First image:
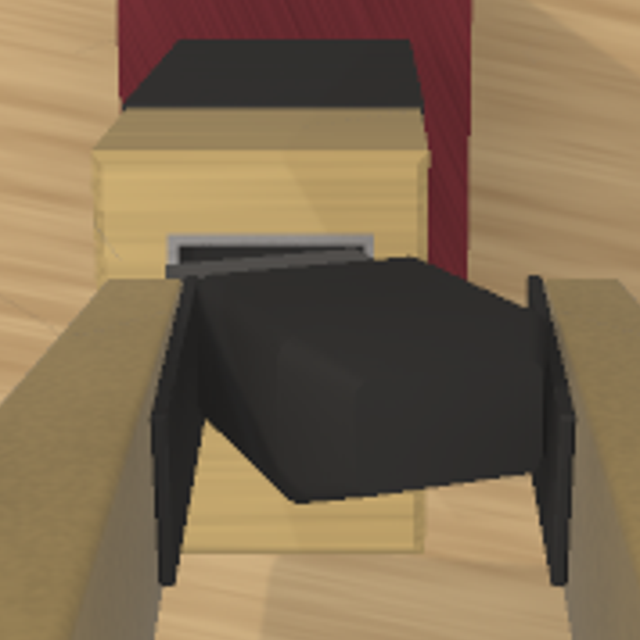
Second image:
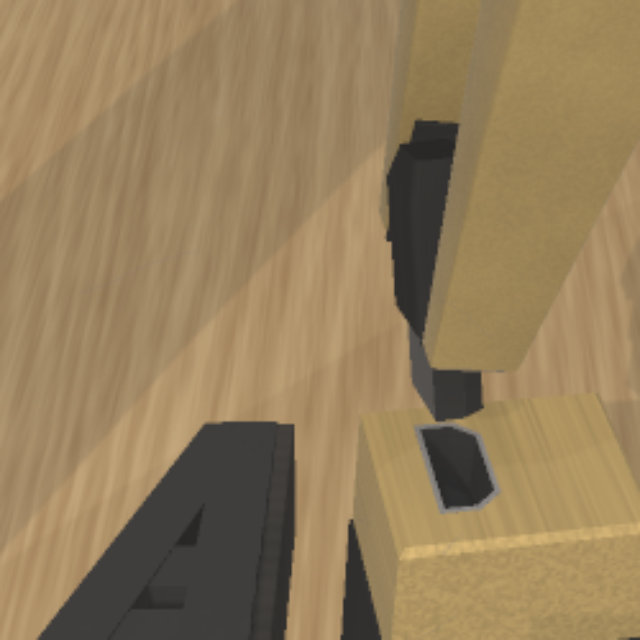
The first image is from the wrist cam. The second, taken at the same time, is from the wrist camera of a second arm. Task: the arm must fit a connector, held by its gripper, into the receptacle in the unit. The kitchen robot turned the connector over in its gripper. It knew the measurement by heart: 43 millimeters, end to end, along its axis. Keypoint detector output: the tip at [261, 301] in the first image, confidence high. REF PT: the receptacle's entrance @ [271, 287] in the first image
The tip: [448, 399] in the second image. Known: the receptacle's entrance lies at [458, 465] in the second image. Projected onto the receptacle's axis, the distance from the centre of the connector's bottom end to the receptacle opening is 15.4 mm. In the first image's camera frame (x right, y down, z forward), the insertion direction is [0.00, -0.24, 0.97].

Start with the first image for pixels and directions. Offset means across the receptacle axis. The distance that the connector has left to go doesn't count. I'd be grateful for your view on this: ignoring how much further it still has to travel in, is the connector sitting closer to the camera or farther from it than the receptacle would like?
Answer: closer
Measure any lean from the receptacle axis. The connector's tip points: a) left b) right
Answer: a
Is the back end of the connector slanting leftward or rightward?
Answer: It slants rightward.
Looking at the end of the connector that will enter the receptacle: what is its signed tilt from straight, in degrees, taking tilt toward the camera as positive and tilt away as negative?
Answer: -8.0°
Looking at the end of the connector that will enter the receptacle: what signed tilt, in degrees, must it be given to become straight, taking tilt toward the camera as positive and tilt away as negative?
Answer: 8.0°
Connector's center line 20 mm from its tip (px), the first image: [335, 350]
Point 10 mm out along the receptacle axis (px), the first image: [265, 315]
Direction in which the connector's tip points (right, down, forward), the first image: [-0.37, -0.16, 0.92]
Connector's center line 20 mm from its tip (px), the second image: [441, 285]
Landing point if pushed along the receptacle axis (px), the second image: [441, 467]
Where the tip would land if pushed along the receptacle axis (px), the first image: [270, 259]
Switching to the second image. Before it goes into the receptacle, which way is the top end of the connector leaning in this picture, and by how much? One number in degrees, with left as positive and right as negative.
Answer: 9.5°
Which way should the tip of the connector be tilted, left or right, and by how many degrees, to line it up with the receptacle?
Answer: Left, 9.5 degrees
